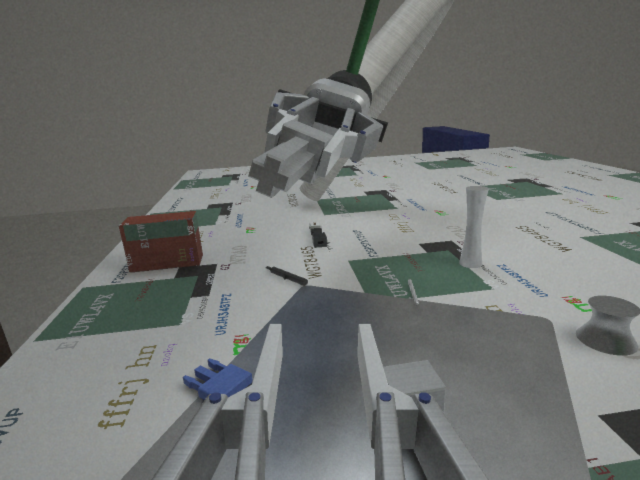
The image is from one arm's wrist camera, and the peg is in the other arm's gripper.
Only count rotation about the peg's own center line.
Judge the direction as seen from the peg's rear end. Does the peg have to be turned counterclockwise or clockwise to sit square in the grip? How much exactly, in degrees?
Clockwise, 5 degrees

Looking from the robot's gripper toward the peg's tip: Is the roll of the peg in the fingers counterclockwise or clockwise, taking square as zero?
Counterclockwise

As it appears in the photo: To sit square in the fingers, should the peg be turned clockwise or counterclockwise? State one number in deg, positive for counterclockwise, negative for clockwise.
5

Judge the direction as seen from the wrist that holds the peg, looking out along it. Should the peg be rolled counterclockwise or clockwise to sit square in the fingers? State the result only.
Clockwise
